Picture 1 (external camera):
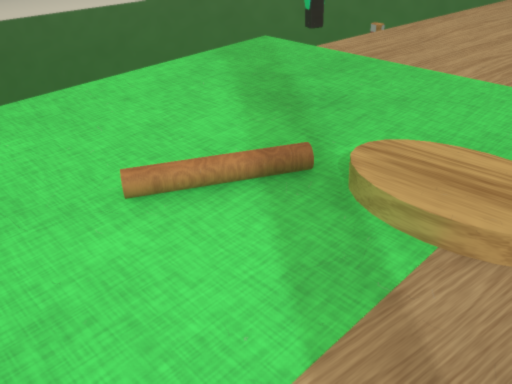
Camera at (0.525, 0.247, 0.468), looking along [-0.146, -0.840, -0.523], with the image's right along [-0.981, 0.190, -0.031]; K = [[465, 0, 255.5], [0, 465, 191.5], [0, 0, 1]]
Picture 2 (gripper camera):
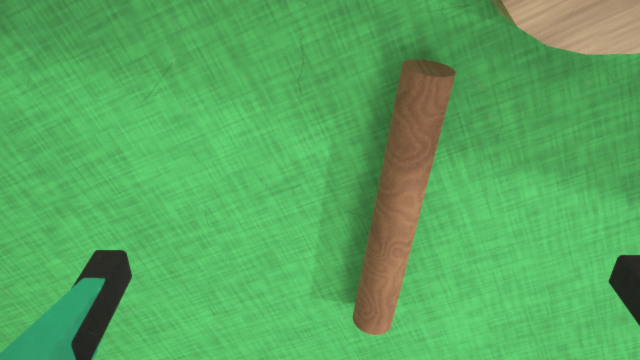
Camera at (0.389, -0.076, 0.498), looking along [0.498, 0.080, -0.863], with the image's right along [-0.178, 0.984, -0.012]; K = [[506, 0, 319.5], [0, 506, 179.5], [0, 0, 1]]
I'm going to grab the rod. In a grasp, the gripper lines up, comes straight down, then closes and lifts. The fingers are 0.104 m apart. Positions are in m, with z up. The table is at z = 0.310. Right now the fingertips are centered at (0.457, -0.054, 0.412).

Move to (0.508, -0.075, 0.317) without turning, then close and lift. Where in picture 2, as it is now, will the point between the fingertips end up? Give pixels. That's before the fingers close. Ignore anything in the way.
(277, 204)

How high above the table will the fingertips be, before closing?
0.007 m

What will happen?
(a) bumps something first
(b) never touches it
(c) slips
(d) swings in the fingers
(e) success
a

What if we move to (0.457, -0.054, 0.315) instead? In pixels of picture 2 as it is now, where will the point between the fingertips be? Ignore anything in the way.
(351, 100)

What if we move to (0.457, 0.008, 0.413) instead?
(639, 308)

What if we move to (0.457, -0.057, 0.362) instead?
(347, 155)

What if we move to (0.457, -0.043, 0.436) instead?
(435, 358)
